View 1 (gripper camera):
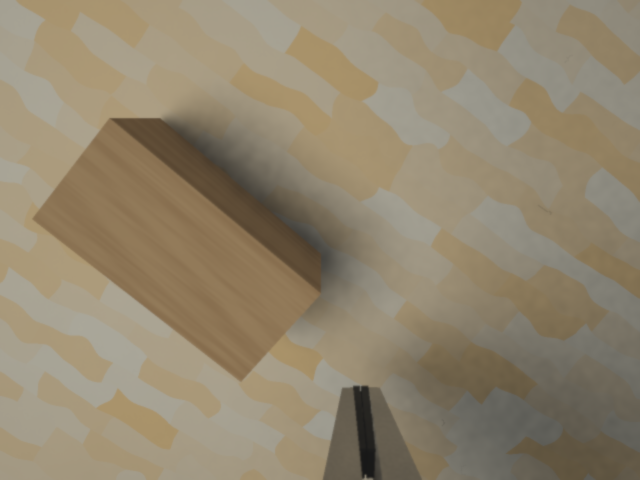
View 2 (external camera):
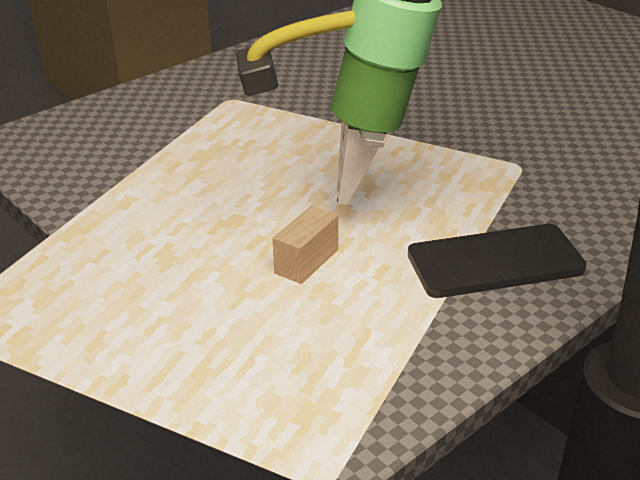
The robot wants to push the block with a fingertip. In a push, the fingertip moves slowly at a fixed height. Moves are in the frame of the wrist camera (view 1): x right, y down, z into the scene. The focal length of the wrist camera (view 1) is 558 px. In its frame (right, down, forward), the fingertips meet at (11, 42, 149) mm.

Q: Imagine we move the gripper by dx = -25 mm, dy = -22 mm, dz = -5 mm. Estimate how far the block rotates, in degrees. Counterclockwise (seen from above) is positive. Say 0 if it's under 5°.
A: 0

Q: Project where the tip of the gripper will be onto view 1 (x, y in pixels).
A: (266, 319)
